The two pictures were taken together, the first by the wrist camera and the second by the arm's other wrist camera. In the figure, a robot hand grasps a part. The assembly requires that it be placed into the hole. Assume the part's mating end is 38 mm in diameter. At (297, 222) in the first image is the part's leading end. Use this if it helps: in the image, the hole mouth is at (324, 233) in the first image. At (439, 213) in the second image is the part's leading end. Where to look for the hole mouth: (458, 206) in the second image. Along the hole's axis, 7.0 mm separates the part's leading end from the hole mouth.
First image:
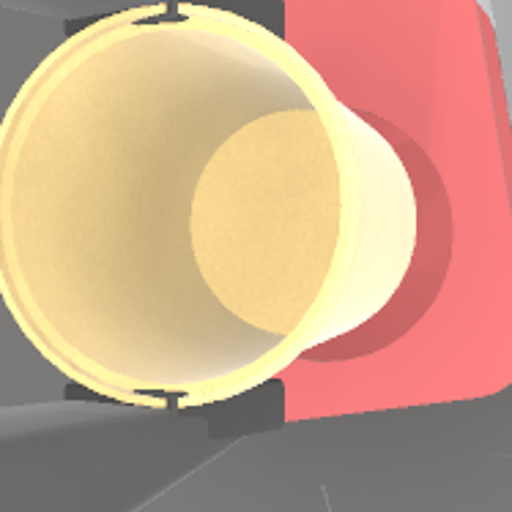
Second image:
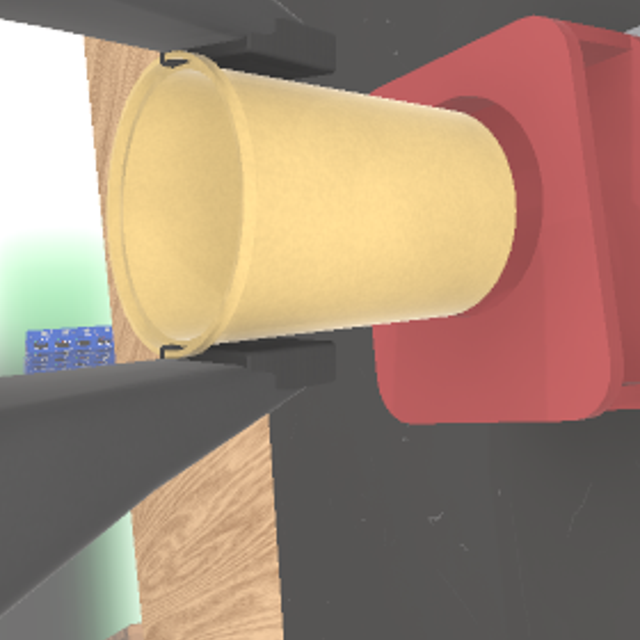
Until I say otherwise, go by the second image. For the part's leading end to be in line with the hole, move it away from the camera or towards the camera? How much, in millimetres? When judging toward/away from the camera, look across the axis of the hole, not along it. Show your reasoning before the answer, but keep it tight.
The second image: leading end at (439, 213), hole at (458, 206)
The first image: leading end at (297, 222), hole at (324, 233)
Let g be the gap along the axis, d the offset away from the second image's camera, and s the offset downward in the second image
s ≈ 1.4 mm
In the second image it looks 3.4 mm out along the axis: 0.72 g + 0.69 d = 3.4
In the first image it looks 4.3 mm out along the axis: 0.26 g - 0.96 d + 0.05 s = 4.3
Solving: g = 7.1 mm, d = -2.5 mm
So: Away, 2.5 mm
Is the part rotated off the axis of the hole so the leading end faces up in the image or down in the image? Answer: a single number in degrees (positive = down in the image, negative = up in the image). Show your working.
Leading end at (439, 213)
50 mm back along its center line: (200, 206)
If it were straight, that would be at (200, 206)
The difference has a component of 0.0 px up in the image
At about 6.41 px/mm, that's 0.0 / 6.41 = 0.0 mm
Its tail end leans asin(0.0 / 50) = 0° that way
So: 0
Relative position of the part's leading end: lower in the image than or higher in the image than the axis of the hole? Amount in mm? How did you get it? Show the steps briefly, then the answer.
Leading end at (439, 213), hole at (458, 206)
Gap along the axis ≈ 7.0 mm
Pushed straight in, it lands at (466, 214)
Its miss has a component of 7.5 px down in the image
Scale that way ≈ 5.25 px/mm
Offset = 7.5 / 5.25 = 1.4 mm
So: Lower, 1.4 mm
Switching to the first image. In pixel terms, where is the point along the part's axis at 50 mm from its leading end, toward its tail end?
(180, 208)
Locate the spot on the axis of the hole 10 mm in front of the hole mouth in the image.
(307, 232)
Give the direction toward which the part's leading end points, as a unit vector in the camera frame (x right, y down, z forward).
[0.33, 0.00, 0.94]
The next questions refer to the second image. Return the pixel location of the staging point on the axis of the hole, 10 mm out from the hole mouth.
(418, 205)
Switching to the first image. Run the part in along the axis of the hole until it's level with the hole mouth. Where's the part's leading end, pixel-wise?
(309, 224)
